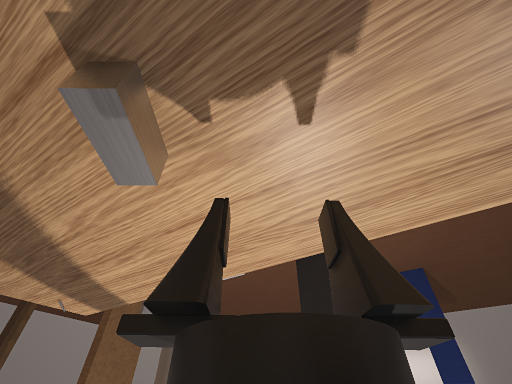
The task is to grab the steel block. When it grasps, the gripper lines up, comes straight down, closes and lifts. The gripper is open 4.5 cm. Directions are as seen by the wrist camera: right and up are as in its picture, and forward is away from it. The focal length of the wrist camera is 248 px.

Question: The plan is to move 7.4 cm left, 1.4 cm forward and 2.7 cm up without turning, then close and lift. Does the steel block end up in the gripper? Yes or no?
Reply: Yes

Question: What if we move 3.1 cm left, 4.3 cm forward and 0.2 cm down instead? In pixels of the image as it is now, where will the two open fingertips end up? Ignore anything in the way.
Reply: (189, 206) and (257, 208)

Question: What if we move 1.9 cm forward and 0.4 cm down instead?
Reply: (233, 213) and (312, 214)

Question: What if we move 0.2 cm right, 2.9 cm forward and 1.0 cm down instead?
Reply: (237, 221) and (311, 222)

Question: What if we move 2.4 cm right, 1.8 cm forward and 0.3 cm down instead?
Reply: (275, 212) and (355, 213)

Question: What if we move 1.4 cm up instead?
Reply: (229, 180) and (321, 181)

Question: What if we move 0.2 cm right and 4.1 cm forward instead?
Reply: (238, 204) and (307, 205)

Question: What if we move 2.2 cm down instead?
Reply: (229, 252) and (321, 254)

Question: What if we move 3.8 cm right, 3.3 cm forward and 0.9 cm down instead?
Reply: (297, 218) and (368, 219)
